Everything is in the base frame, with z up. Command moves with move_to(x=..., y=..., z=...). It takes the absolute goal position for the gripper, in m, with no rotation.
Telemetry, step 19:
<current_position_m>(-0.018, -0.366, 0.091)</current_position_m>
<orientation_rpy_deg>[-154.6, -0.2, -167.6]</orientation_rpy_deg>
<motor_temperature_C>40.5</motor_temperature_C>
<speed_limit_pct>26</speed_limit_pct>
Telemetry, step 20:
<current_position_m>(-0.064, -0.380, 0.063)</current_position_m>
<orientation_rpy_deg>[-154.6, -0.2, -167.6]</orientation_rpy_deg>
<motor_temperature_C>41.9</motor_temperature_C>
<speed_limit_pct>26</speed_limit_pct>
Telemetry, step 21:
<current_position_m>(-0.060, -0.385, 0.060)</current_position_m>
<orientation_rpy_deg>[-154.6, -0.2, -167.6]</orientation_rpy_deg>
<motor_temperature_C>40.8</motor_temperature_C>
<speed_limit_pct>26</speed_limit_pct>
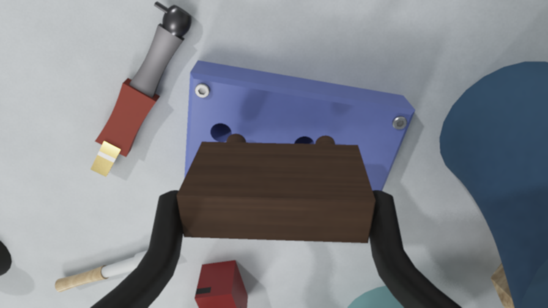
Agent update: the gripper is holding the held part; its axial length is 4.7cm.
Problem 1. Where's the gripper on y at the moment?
-0.385 m
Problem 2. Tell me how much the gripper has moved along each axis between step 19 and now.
(-0.042, -0.019, -0.031)
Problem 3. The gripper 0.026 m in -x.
move_to(x=-0.086, y=-0.385, z=0.060)
